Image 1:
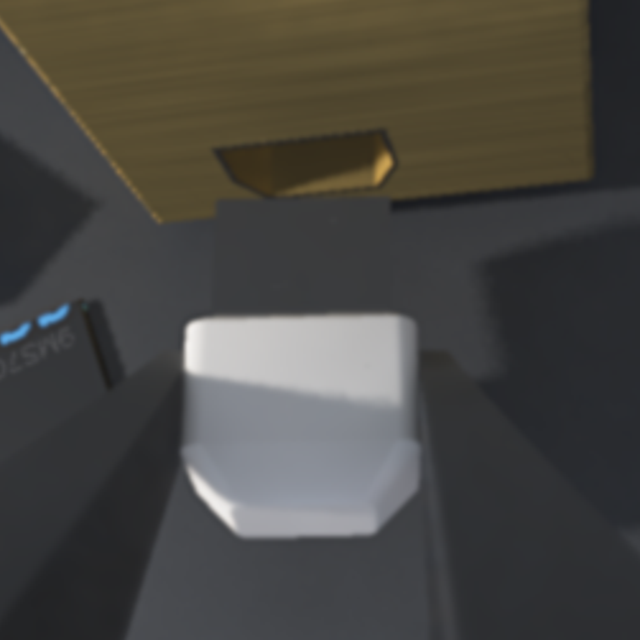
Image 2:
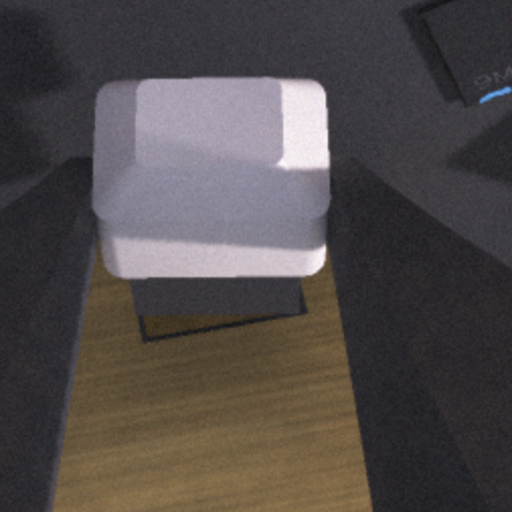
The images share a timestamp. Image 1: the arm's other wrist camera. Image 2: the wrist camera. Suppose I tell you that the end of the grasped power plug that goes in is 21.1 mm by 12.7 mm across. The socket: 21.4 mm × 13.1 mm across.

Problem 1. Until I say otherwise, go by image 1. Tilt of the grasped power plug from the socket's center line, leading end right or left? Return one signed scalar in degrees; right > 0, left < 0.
0

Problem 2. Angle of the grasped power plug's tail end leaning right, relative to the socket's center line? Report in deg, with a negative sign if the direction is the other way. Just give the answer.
0

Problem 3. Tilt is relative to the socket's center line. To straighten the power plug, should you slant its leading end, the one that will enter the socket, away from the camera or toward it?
toward

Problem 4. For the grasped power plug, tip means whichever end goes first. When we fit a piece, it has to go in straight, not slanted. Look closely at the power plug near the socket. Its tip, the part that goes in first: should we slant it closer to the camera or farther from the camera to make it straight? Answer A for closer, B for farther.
A

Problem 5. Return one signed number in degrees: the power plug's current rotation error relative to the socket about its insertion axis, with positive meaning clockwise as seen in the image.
11

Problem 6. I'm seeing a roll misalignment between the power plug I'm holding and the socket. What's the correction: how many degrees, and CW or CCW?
11° CCW

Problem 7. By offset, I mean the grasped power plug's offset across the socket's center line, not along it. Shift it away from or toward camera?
Away

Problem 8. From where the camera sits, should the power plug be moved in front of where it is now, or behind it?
behind
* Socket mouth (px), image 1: (311,167)
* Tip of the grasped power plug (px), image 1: (306,225)
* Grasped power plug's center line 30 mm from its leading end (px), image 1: (305,445)
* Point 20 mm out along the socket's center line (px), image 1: (309,304)
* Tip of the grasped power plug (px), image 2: (217,270)
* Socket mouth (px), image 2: (215,282)
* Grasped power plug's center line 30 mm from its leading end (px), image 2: (211,161)
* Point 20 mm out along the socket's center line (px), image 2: (214,206)
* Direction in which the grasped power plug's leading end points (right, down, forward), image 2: [0.02, 0.51, 0.86]
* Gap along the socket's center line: 10.7 mm
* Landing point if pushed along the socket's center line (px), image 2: (217,308)
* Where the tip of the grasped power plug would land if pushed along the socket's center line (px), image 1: (307,151)
